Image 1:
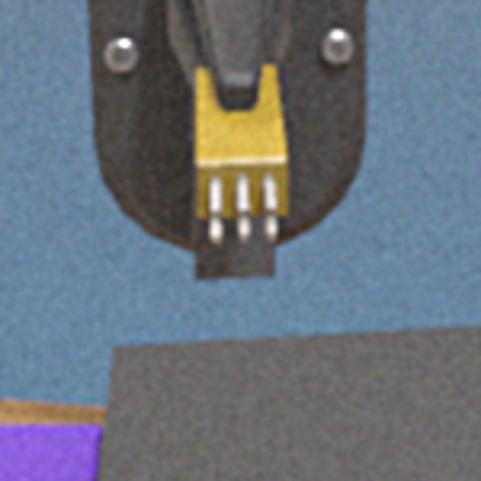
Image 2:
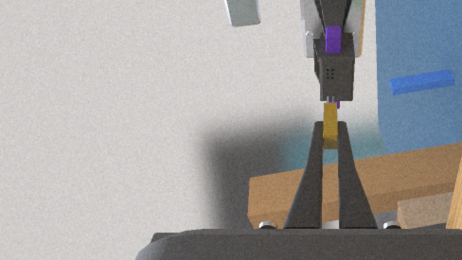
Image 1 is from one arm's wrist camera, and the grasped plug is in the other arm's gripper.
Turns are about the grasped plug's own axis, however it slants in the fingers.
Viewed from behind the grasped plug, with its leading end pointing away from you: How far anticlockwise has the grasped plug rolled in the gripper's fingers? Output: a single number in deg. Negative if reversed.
0
